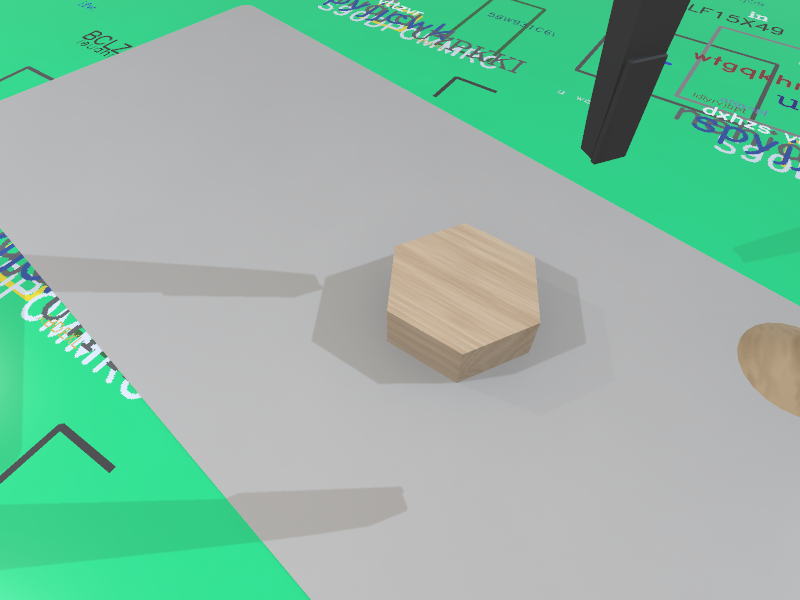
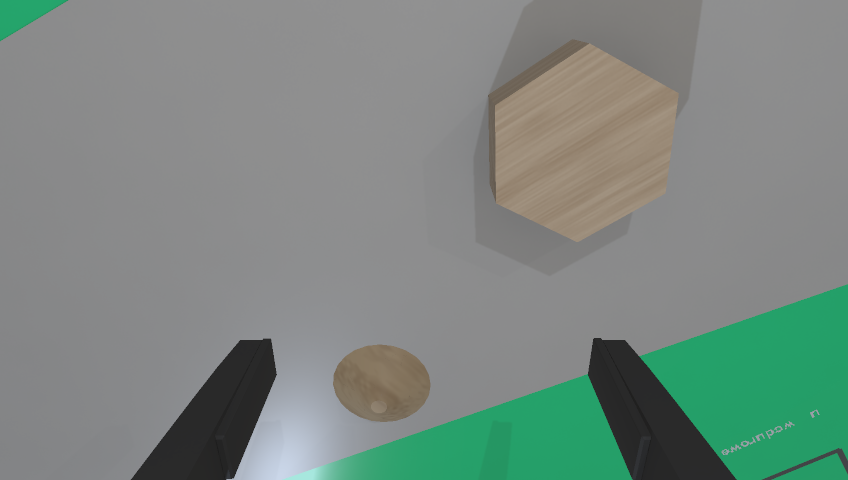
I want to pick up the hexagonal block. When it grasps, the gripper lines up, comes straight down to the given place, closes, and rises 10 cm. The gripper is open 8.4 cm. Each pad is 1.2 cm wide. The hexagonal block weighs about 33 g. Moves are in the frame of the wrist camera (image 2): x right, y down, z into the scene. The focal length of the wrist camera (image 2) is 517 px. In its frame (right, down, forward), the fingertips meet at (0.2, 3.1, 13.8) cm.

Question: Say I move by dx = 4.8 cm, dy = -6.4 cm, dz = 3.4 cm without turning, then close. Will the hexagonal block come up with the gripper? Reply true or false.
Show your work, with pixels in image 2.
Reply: Open fingertips: (446, 140) and (700, 139)
Their height above the table: 1.3 cm
Way in: clear.
The fingers overlap it by 0.8 cm from their tips.
Width at the pads: 5.6 cm
Once gripped, the pads press on it head-on.
Weight: about 33 g
Center of mass: (574, 143), 0.2 cm horizontally from the middle of where it's gripped
The pads can hold that.
Answer: true
